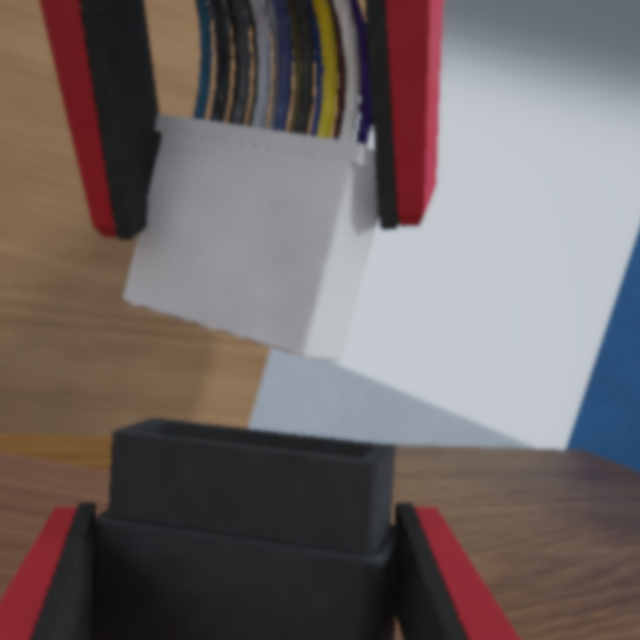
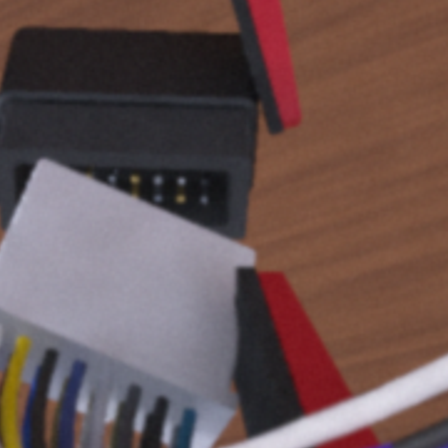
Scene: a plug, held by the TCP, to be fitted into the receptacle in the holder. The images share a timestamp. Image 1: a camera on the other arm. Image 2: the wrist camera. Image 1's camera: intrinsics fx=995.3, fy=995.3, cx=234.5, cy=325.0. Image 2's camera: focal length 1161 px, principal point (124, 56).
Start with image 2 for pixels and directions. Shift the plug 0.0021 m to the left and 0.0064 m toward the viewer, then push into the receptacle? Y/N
No. That move goes the wrong way. Swing the plug's back end 10° to the right and 3° toward the viewer, pivoting on its leading end. Roll it 20° anticlockwise, as seen from its back end. Move the plug 0.0021 m to the left and 0.0064 m away from the viewer. Then guide it straight in.

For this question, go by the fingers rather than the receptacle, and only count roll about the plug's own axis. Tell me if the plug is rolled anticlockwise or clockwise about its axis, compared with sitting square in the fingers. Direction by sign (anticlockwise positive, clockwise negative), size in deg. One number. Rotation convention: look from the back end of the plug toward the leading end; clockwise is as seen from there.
-20
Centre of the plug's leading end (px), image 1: (227, 330)
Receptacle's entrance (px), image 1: (255, 438)
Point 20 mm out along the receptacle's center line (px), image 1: (266, 273)
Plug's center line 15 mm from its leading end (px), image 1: (259, 202)
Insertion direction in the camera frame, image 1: [-0.06, 1.00, 0.06]
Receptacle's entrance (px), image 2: (122, 195)
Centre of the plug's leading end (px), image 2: (137, 226)
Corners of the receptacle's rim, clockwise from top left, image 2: (13, 163), (233, 170), (229, 227), (16, 219)
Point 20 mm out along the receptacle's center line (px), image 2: (113, 307)
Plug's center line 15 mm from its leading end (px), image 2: (106, 323)
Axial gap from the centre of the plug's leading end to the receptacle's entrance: 0.0132 m
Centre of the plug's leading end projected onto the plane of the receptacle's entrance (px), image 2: (141, 157)
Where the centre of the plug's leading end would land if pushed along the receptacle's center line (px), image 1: (220, 444)

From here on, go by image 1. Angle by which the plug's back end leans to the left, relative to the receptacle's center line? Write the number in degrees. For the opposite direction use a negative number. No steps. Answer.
-10

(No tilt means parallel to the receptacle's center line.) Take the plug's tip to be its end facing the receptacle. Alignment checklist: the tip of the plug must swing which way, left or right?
right
